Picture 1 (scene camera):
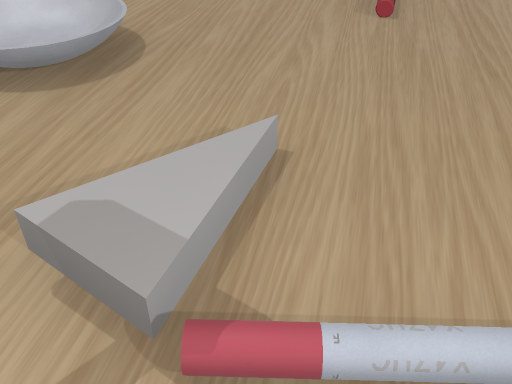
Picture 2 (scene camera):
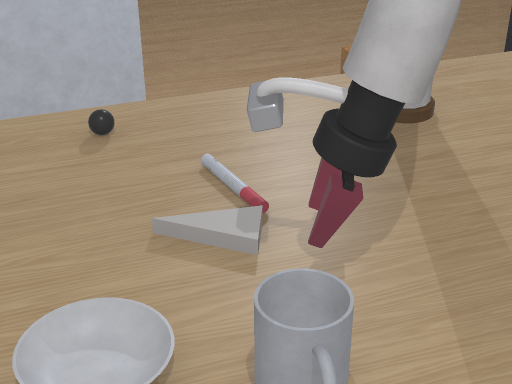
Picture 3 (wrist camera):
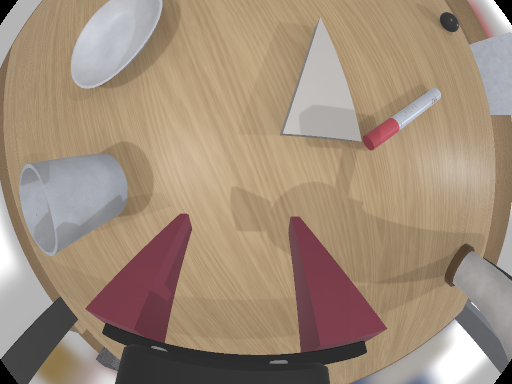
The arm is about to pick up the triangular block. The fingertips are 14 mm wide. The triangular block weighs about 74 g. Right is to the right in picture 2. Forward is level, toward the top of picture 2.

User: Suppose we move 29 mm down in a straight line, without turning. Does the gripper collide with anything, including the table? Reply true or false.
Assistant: false
